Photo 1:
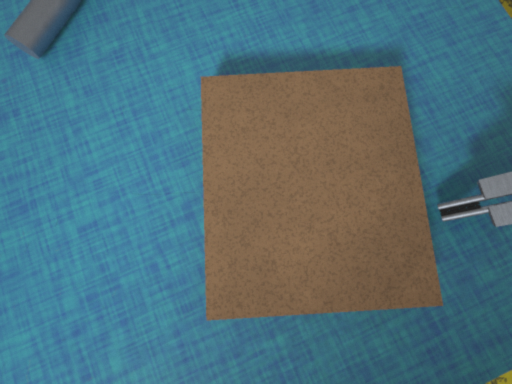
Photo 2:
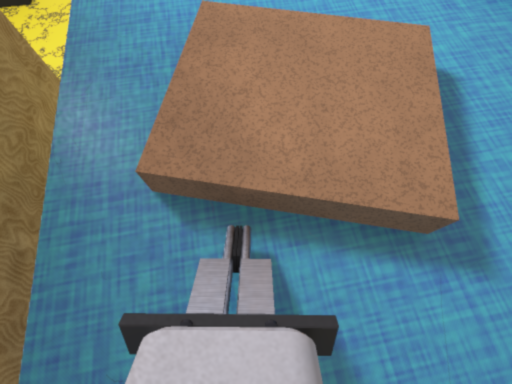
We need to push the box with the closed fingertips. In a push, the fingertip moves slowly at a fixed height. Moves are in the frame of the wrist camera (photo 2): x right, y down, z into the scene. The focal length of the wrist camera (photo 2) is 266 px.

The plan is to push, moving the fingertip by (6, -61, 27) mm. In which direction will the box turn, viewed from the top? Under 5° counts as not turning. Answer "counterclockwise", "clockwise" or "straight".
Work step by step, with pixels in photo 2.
The push goes from (239, 233) to (249, 147).
In photo 2, it goes mostly up.
The center of mass is at (300, 102). Projected to the push's height, it's at (299, 106).
The push's line passes left of the center of mass.
Pushing up, left of the center of mass, turns it clockwise.
Answer: clockwise
